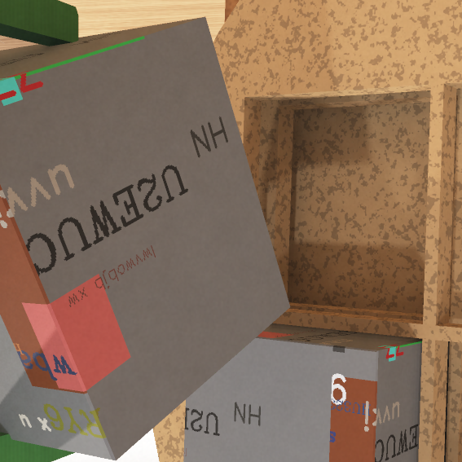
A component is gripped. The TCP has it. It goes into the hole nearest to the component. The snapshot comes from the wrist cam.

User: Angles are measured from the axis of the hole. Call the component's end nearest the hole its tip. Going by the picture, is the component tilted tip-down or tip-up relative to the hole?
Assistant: tip-up
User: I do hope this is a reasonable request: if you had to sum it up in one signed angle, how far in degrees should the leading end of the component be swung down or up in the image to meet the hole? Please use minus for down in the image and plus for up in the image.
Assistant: -26°
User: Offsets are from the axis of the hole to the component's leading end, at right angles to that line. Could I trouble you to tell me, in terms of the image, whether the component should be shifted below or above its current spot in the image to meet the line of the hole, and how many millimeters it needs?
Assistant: Below, 1.7 mm
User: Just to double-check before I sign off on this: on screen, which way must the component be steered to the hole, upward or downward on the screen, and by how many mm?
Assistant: Downward, 1.7 mm
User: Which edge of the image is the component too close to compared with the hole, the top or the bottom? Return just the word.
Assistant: top
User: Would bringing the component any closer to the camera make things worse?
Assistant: No
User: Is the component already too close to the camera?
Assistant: No
